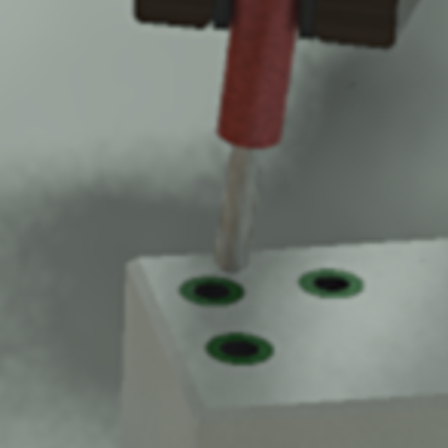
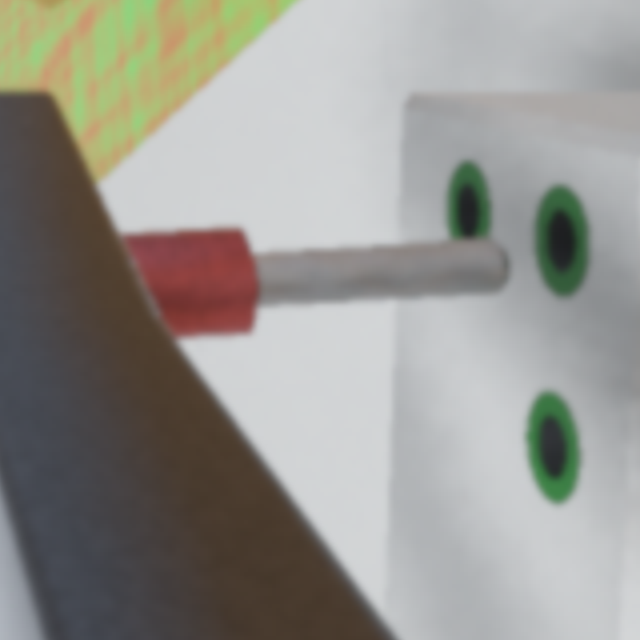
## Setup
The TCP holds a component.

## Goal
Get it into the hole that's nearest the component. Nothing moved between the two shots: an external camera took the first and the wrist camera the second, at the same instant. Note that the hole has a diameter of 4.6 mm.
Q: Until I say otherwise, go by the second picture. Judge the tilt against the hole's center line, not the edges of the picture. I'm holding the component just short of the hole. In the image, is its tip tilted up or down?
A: Up
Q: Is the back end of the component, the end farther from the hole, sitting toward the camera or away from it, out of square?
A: Away from it
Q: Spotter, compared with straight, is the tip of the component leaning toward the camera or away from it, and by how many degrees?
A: Toward the camera, 4°
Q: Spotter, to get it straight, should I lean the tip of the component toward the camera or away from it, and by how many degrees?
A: Away from the camera, 4°
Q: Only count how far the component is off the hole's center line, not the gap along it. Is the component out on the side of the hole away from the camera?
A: Yes
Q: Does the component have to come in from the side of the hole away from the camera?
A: Yes
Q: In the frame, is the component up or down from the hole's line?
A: It's down from the line in the frame.
